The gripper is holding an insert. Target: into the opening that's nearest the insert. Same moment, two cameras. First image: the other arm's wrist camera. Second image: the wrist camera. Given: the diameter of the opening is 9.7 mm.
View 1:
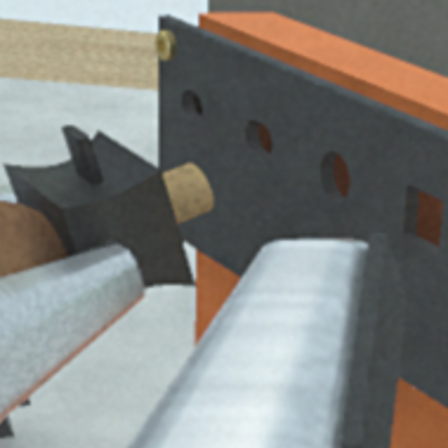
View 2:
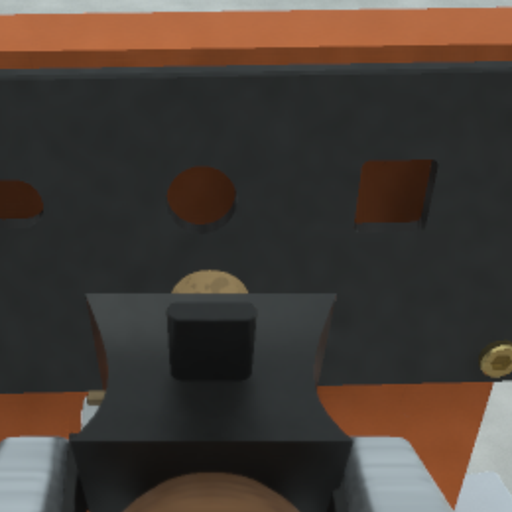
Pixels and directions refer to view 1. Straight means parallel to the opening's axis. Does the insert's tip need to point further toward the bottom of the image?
Yes
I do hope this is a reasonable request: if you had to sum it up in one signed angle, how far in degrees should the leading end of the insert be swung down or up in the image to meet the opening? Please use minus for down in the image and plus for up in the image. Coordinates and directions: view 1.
-14°
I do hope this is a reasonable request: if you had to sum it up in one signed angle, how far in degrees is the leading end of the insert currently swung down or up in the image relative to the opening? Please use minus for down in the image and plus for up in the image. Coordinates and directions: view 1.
+14°
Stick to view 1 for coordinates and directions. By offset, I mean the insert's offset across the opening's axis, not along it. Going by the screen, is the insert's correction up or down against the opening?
The correction is down on the screen.
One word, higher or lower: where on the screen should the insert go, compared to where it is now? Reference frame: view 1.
lower
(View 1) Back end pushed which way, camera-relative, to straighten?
Toward the camera.
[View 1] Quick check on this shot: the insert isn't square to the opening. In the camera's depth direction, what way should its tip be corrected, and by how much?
Away from the camera, 8°
